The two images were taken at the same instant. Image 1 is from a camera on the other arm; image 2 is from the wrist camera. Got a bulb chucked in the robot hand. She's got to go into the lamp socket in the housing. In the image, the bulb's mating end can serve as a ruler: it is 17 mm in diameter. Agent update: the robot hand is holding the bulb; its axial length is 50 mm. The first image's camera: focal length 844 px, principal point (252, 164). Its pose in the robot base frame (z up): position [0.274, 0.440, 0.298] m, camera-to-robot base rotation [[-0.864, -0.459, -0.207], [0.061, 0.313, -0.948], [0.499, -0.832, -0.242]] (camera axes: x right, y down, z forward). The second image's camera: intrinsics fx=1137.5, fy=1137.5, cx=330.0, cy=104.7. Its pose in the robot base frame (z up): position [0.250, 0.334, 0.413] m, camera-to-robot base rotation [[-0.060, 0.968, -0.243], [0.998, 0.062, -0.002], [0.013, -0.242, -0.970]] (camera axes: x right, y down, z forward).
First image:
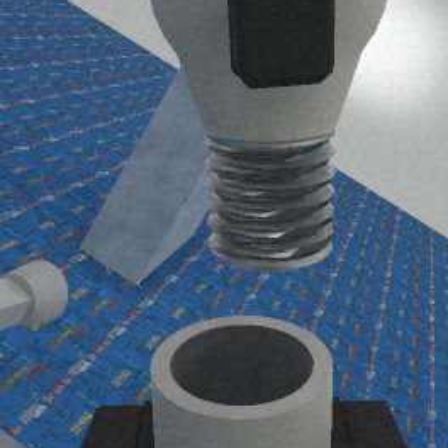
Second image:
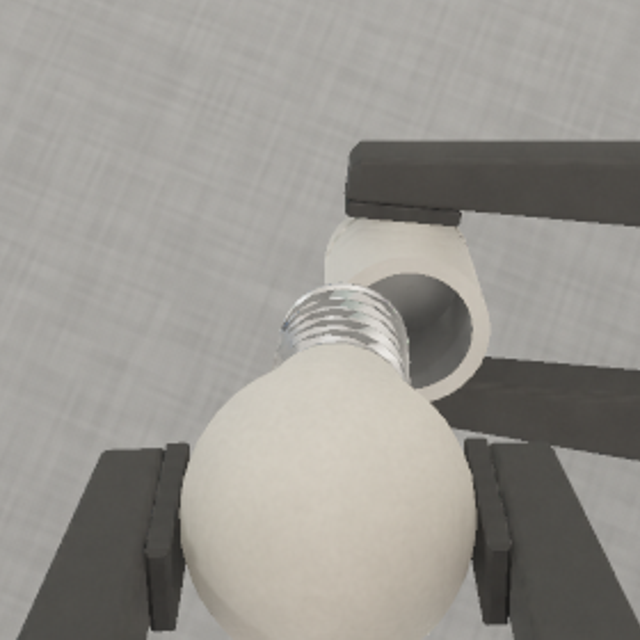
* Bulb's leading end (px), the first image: (270, 248)
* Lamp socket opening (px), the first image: (241, 362)
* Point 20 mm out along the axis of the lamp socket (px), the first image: (239, 217)
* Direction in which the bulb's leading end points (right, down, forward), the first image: [0.01, 0.96, 0.28]
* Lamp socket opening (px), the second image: (408, 332)
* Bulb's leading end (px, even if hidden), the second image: (343, 338)
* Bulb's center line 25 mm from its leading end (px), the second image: (333, 449)
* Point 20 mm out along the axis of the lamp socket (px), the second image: (420, 409)
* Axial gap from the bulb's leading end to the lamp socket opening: 11.1 mm
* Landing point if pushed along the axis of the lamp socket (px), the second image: (341, 300)
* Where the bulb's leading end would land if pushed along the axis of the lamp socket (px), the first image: (270, 321)
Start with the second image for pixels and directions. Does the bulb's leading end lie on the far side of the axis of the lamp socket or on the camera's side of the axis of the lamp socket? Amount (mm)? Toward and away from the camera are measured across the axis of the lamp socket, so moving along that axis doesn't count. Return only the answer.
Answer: 6.0 mm to the camera's side
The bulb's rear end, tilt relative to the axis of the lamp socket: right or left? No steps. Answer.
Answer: Left
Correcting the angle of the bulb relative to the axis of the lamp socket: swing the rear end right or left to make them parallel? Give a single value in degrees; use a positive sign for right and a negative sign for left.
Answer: +4
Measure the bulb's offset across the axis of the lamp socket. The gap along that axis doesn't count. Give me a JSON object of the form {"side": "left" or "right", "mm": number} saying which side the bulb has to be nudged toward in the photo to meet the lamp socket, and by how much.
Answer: {"side": "right", "mm": 8.7}
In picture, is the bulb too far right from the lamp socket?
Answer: No
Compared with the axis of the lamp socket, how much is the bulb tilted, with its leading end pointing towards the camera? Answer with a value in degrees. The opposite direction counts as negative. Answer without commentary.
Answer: -1
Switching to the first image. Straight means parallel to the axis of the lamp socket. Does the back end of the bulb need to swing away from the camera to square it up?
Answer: No
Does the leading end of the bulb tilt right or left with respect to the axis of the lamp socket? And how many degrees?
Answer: 0 degrees
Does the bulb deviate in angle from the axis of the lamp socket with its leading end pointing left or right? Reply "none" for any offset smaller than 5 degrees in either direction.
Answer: none
